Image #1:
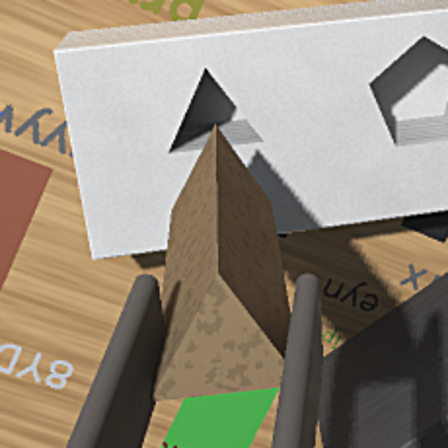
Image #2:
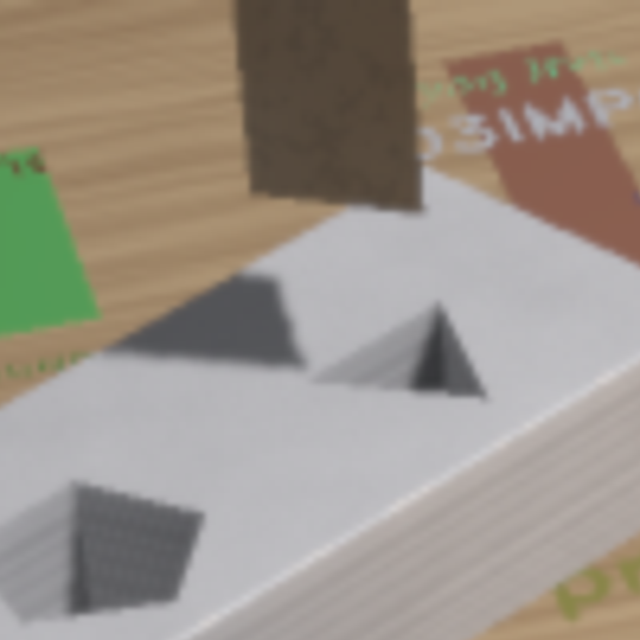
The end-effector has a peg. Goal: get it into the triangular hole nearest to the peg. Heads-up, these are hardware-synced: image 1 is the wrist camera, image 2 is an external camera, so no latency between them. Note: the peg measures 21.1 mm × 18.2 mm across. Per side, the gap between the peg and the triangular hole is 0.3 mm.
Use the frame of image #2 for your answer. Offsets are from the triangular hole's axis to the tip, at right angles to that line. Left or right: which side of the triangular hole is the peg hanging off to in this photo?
left
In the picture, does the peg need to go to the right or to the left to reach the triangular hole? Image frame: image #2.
It needs to go to the right.
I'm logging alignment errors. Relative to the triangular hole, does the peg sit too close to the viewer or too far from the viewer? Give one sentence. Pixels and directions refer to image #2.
It sits too far from the viewer.
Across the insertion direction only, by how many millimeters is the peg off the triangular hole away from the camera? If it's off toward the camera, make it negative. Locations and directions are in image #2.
+4.7 mm
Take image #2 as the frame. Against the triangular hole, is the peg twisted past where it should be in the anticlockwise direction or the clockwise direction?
clockwise
